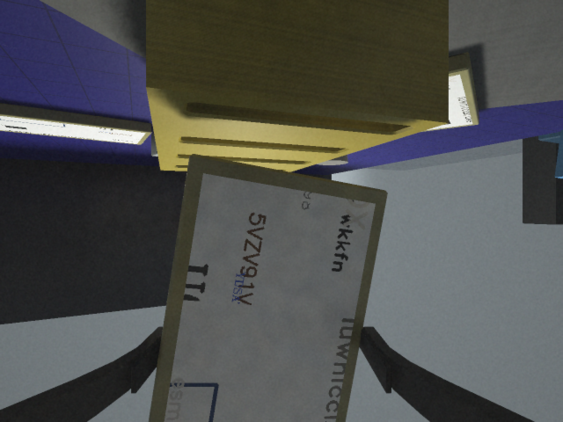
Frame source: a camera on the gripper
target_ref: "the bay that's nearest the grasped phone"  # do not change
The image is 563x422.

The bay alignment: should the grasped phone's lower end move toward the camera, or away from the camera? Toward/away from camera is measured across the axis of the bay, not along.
Toward
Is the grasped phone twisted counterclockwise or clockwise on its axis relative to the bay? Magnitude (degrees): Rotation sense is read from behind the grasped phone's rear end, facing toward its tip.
Counterclockwise, 4 degrees
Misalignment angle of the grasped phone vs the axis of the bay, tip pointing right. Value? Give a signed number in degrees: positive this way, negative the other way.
10
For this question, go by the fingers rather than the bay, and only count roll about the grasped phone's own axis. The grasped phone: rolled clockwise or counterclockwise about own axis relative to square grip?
Clockwise
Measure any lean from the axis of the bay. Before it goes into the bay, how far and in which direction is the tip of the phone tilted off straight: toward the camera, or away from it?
2° toward the camera
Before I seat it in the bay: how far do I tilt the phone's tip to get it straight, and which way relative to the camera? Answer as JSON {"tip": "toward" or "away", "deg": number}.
{"tip": "away", "deg": 2}
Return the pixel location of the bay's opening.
[308, 121]
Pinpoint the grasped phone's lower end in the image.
[294, 173]
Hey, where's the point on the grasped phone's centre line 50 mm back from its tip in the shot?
[268, 325]
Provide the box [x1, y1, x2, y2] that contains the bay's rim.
[185, 102, 414, 134]
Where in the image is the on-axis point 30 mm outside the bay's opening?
[308, 227]
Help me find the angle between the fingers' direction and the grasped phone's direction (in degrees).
93 degrees
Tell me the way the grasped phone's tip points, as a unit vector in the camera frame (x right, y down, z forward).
[0.17, -0.98, -0.05]
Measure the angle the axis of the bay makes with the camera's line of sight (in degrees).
75 degrees
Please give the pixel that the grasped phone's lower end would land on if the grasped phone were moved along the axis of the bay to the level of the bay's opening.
[294, 131]
